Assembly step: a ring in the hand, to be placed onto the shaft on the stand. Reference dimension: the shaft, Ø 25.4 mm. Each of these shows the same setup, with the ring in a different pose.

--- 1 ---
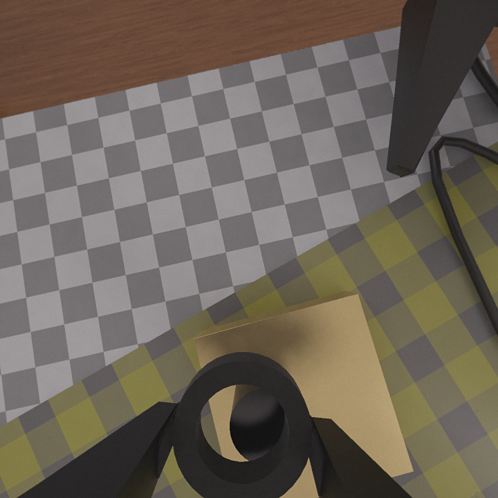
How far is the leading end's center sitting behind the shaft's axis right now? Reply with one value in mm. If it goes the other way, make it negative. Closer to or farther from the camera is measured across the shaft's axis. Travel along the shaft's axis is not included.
-7
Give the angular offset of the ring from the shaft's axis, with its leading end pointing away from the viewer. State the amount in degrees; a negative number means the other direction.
0
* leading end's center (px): [242, 416]
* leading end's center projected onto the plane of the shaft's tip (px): [243, 406]
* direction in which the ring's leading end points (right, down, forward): [-0.01, 0.09, 1.00]

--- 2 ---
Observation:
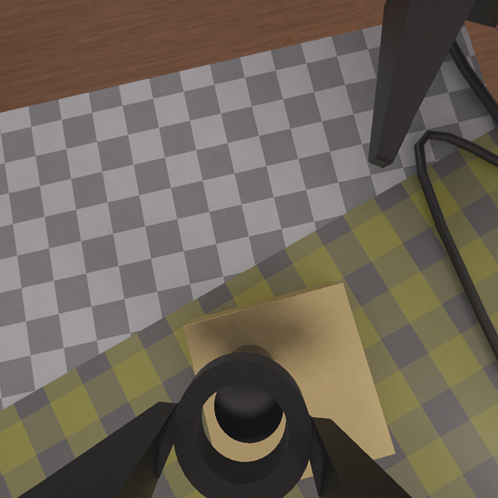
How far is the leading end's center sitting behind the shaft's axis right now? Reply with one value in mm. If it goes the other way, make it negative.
-1
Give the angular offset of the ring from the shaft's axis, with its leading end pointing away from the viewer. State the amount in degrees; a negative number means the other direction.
0
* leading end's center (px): [243, 416]
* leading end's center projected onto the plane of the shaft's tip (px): [244, 401]
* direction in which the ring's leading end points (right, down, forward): [0.05, 0.09, 1.00]

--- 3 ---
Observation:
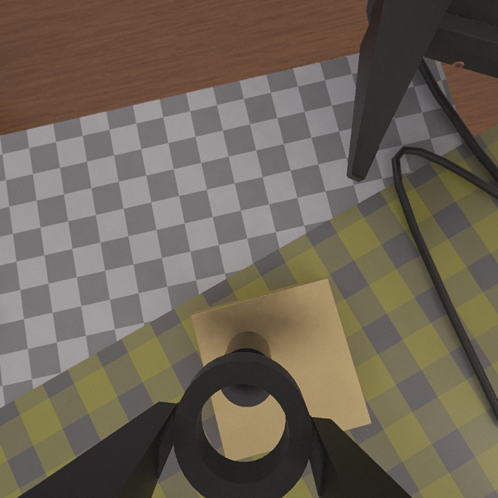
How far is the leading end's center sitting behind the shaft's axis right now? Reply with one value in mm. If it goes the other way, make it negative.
0
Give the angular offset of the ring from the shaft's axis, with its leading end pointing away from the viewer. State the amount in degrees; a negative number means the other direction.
0
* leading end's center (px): [243, 416]
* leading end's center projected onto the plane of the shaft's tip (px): [246, 377]
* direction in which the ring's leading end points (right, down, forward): [0.02, 0.09, 1.00]

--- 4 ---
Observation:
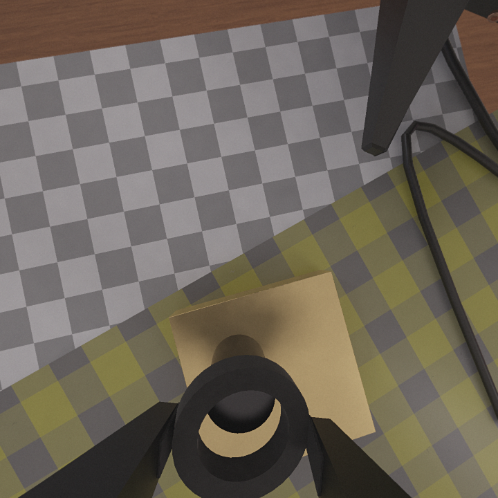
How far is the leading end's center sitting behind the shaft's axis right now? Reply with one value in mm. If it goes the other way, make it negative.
+2
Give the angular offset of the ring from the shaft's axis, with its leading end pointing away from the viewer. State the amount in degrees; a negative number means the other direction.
-5
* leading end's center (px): [240, 416]
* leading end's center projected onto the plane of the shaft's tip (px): [240, 402]
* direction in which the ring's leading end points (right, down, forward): [-0.20, -0.04, 0.98]

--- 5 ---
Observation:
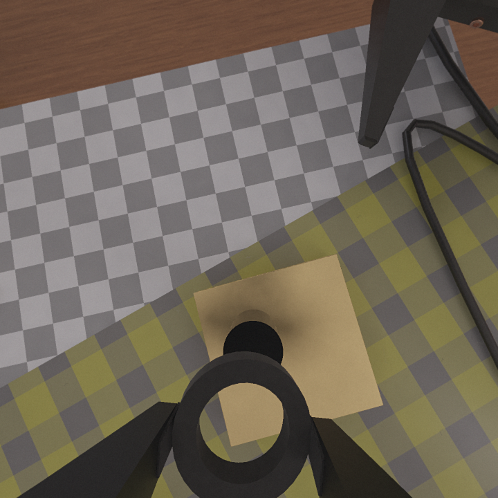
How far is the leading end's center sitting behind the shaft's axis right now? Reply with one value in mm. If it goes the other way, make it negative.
+14
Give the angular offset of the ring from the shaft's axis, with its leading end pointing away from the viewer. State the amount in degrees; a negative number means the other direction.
+2
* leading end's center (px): [242, 416]
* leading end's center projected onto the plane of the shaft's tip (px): [244, 385]
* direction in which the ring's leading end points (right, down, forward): [-0.09, 0.11, 0.99]

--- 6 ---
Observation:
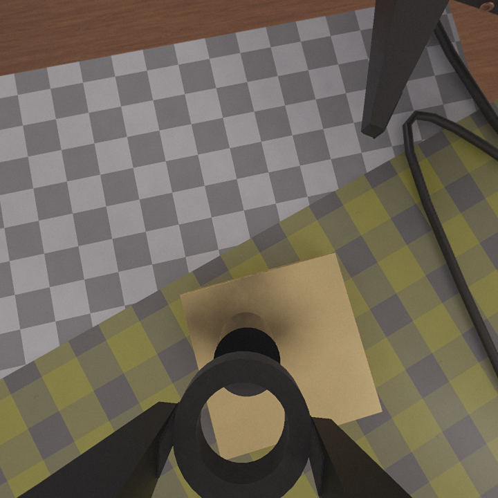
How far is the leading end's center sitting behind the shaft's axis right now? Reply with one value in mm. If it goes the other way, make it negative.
+13
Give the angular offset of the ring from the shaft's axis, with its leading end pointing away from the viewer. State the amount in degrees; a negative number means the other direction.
+3
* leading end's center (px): [242, 416]
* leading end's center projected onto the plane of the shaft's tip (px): [242, 398]
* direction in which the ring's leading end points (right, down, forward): [-0.02, 0.12, 0.99]
